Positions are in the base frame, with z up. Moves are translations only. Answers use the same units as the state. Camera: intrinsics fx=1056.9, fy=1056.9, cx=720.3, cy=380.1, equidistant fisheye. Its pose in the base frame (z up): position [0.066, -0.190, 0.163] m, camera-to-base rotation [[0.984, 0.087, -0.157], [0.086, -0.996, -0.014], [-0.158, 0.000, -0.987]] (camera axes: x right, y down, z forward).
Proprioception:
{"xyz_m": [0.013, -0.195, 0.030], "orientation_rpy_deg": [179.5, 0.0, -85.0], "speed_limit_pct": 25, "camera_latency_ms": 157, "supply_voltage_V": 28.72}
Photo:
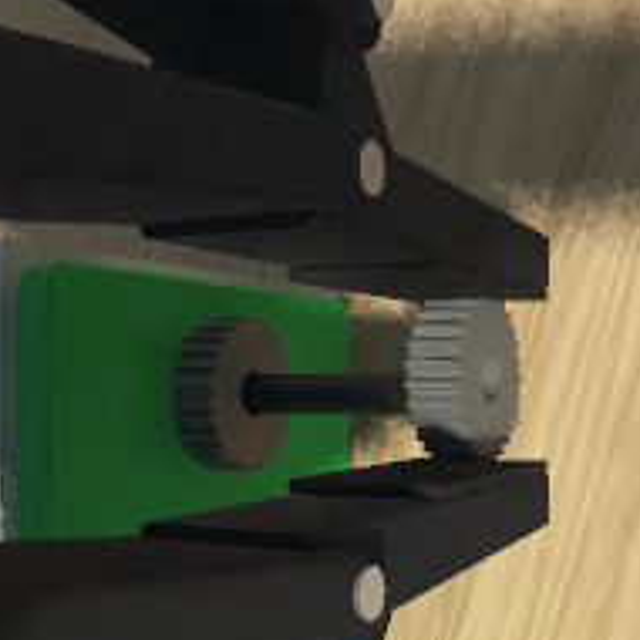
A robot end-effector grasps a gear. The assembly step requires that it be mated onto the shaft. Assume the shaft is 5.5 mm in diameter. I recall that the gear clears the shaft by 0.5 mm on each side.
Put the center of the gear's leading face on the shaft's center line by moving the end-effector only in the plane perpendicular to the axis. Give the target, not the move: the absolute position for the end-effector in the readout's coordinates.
[0.013, -0.197, 0.030]
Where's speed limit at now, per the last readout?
25%
